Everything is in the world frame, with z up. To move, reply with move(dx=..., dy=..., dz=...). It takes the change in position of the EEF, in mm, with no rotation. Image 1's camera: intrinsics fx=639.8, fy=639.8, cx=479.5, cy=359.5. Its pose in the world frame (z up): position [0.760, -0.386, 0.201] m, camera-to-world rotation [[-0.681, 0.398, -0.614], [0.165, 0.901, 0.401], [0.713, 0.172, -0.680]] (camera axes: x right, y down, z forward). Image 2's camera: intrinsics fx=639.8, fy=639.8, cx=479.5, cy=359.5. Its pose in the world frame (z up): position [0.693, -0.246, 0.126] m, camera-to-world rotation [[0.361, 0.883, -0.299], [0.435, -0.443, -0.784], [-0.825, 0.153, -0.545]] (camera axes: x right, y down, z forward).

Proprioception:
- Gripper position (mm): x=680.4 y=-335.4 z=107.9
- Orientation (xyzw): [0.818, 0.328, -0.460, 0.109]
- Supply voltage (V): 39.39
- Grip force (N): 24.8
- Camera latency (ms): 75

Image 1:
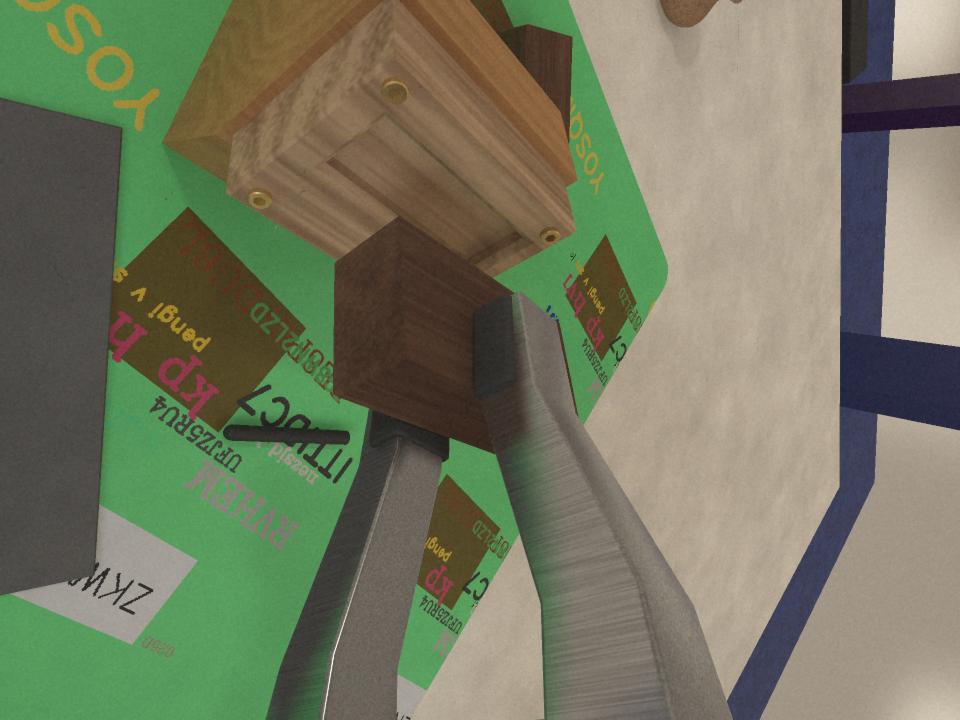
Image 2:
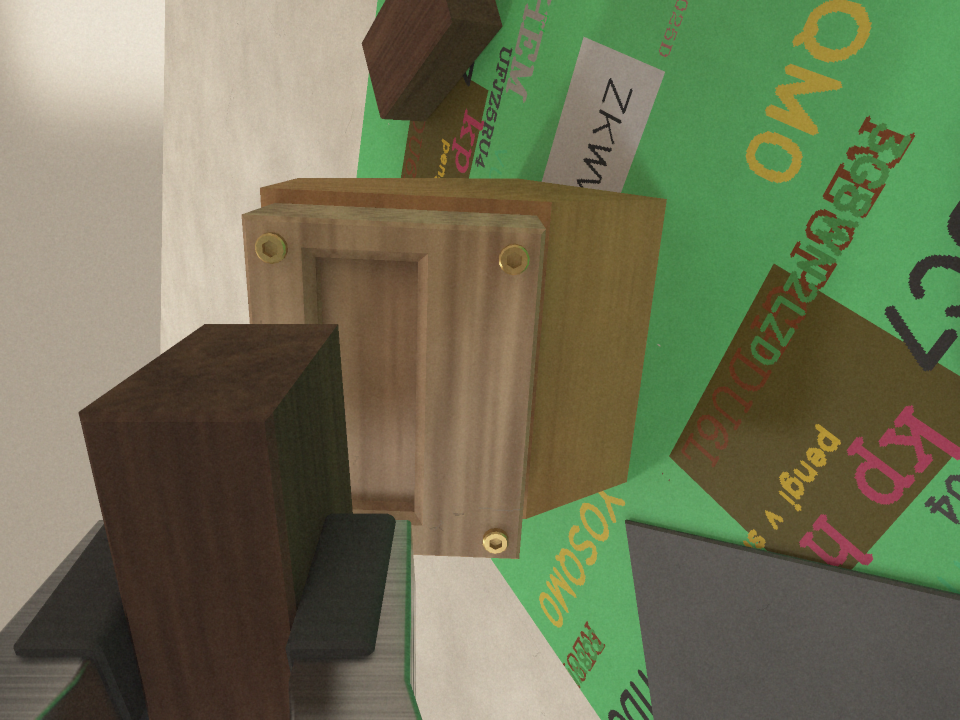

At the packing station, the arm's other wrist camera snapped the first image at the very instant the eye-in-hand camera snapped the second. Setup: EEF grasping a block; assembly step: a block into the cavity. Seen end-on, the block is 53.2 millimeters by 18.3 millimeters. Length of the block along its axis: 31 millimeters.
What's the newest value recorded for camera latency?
75 ms

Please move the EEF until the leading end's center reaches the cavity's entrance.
move(dx=-17.2, dy=-13.9, dz=-22.6)
